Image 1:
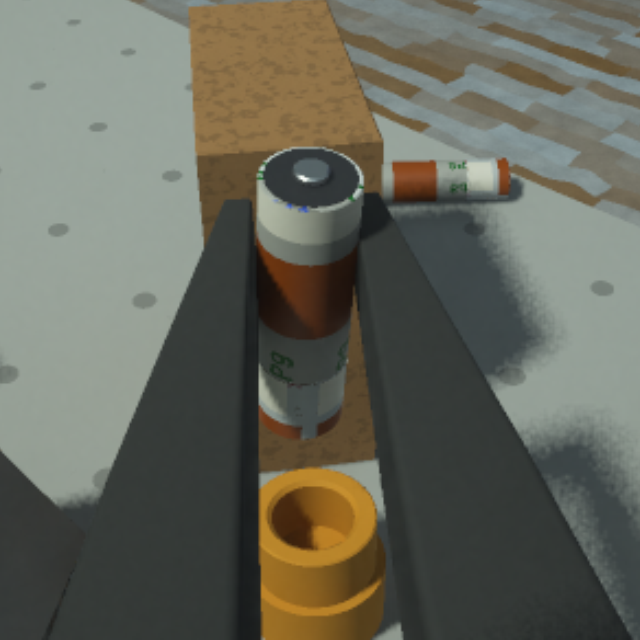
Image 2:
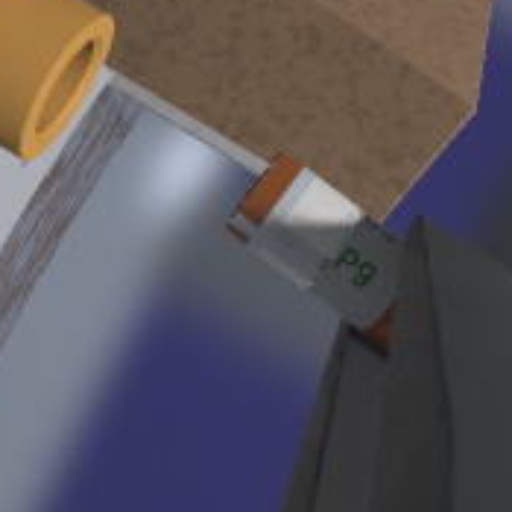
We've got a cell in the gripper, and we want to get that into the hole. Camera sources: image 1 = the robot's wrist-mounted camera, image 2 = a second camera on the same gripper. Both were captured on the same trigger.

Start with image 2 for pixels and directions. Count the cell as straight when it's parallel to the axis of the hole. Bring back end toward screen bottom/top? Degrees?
Toward screen top, 5.3°

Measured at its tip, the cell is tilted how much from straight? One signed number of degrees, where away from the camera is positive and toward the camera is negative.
+2.5°

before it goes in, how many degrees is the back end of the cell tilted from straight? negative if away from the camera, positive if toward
+2.5°

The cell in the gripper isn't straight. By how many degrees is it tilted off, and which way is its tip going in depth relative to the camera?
2.5°, tip away from the camera

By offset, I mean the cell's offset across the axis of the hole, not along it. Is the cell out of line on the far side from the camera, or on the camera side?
On the camera side, 0.8 mm.

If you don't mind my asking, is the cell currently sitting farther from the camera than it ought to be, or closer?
closer

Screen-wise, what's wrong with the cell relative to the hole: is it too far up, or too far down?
It's too far up on the screen.

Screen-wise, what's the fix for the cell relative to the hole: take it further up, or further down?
Take it further down on the screen.
